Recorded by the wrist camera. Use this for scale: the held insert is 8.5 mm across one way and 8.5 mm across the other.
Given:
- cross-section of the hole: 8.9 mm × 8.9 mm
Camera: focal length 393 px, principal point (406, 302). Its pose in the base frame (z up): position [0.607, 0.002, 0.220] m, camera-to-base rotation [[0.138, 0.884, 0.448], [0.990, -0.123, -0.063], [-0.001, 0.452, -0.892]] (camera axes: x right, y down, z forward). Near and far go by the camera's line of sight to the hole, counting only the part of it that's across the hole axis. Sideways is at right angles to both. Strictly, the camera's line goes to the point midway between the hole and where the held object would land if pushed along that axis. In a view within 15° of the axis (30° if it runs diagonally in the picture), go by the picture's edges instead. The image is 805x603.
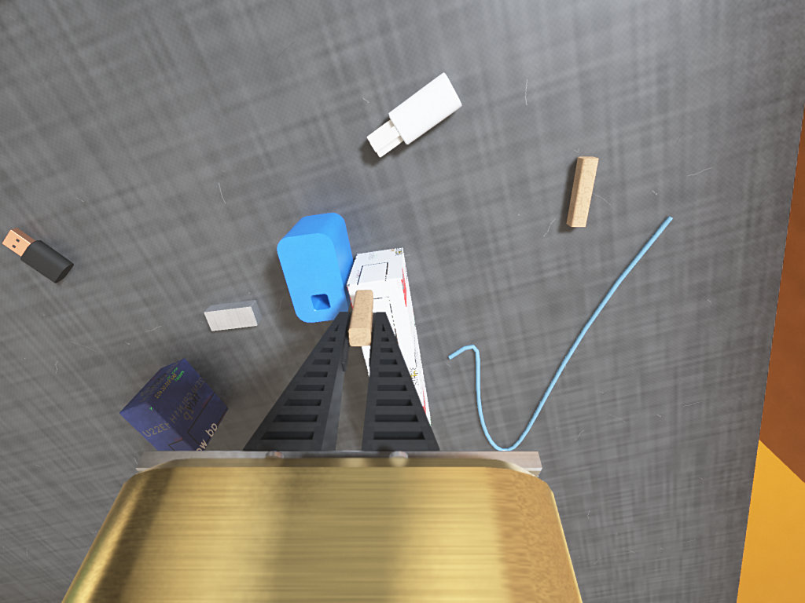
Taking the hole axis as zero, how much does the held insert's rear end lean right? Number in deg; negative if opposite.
2
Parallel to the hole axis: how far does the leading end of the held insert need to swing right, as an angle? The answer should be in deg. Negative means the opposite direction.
2
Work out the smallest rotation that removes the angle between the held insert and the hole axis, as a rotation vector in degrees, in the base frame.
[3, 0, 0]
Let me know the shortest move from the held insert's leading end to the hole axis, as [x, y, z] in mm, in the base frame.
[6.8, -26.5, 0.0]
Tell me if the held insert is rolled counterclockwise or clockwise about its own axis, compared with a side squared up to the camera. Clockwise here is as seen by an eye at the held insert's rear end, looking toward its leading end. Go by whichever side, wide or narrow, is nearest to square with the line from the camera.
counterclockwise
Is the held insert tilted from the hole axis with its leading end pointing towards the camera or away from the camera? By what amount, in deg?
away, 1°
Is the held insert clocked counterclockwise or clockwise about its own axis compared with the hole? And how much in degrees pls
clockwise, 8°
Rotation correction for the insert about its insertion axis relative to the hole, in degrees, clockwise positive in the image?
-8
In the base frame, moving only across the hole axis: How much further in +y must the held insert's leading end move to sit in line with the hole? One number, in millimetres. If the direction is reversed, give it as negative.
-26.5
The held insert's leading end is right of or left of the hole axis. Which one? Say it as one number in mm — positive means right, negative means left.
20.1
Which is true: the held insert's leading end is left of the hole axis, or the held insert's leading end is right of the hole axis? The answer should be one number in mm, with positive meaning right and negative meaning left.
20.1
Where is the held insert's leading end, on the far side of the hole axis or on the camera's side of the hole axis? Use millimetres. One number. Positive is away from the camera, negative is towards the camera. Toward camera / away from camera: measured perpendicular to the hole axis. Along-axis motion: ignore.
-18.6
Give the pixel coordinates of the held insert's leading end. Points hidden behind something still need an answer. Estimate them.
(364, 297)
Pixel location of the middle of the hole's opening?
(320, 302)
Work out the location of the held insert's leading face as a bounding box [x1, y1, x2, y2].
[355, 289, 373, 305]
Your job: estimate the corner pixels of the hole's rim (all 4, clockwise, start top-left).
(310, 296), (326, 294), (330, 308), (314, 310)
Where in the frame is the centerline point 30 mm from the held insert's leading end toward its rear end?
(360, 329)
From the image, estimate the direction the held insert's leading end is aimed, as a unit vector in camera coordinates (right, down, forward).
[-0.04, -0.45, 0.89]
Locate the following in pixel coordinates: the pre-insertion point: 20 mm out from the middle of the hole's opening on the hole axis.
(312, 321)
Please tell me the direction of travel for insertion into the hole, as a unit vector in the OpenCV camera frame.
[0.00, -0.45, 0.89]
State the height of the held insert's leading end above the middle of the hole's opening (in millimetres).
15.1 mm
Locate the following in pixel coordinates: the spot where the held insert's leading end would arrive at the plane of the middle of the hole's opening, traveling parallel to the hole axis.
(367, 284)
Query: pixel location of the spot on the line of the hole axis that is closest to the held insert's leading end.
(314, 316)
